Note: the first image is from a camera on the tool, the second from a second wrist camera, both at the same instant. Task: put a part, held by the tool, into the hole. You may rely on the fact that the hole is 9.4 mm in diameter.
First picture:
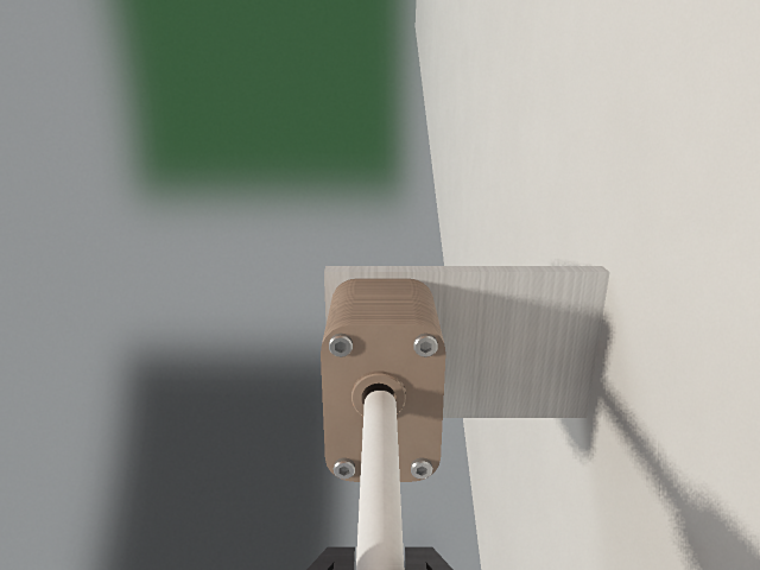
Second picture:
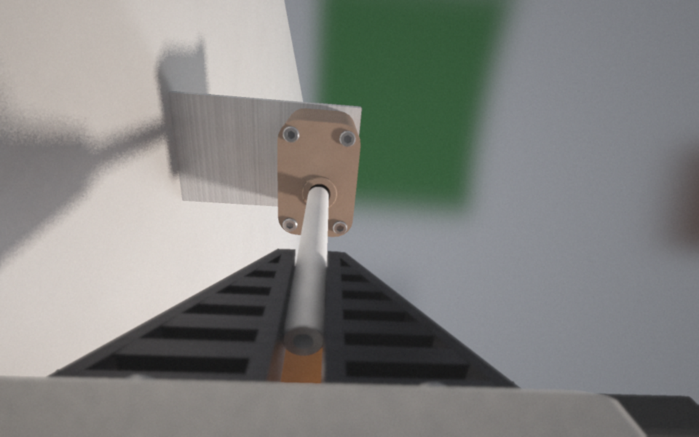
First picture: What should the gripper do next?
It's lined up and straight, so slide it straight in.
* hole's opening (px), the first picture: x=378, y=398
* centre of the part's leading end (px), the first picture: x=380, y=404
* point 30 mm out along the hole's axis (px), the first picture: x=378, y=473
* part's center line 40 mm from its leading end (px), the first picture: x=380, y=518
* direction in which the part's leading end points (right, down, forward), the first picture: [0.00, -0.35, 0.94]
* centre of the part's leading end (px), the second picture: x=318, y=196
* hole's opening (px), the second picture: x=319, y=194
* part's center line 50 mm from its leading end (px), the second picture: x=311, y=262
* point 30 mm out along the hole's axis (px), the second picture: x=316, y=226
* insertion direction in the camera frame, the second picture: [-0.04, -0.43, 0.90]
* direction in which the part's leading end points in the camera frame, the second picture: [-0.04, -0.43, 0.90]
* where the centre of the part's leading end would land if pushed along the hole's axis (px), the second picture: x=318, y=194
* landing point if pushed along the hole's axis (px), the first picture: x=380, y=398
